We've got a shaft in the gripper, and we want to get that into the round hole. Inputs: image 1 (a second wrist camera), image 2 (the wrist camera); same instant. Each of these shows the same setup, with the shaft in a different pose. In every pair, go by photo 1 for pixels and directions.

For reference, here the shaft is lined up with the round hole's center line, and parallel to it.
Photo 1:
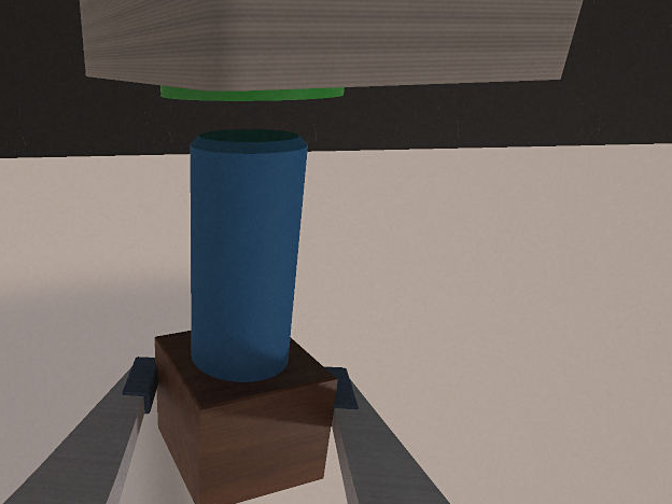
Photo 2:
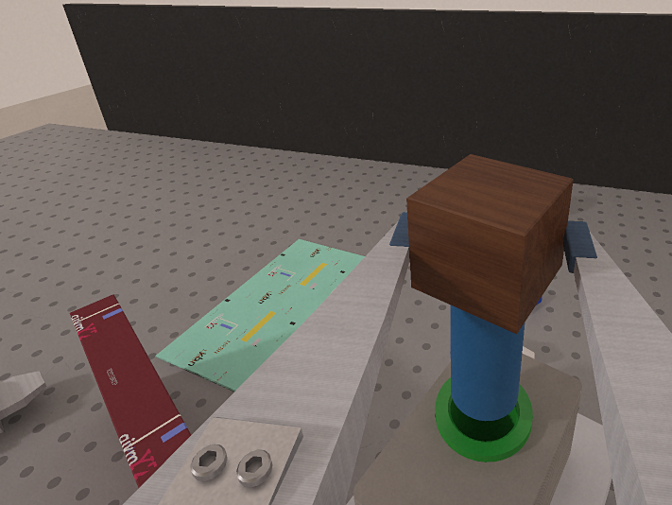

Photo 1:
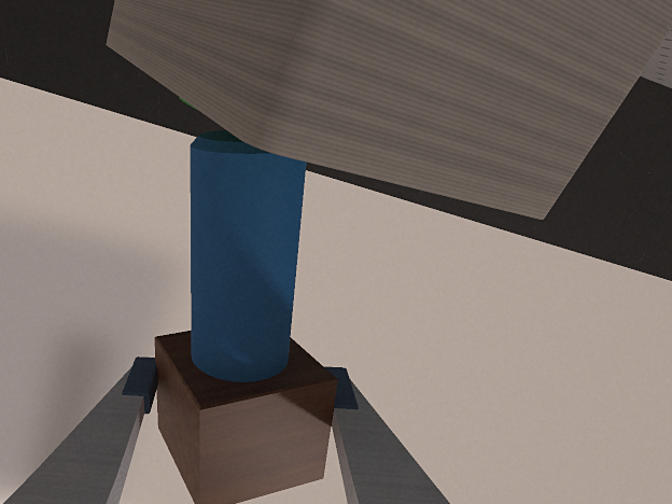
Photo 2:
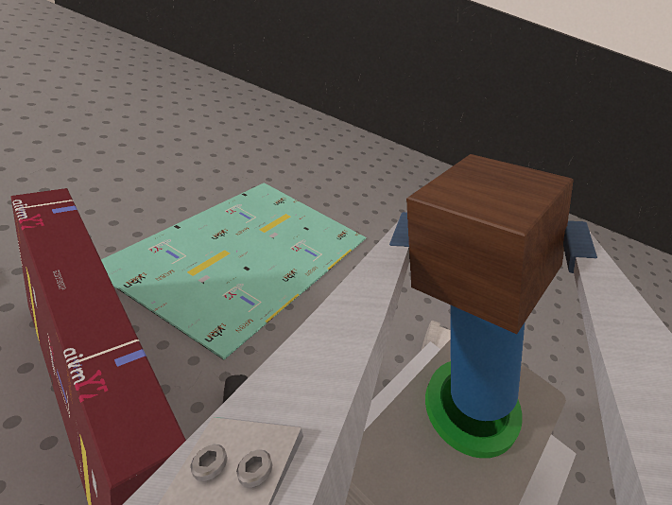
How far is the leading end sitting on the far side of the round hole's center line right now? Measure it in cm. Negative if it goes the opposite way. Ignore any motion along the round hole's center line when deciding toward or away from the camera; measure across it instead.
0.2

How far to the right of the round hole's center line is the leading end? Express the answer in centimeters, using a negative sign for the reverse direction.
-0.2

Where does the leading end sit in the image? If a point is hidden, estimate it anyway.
[248, 135]
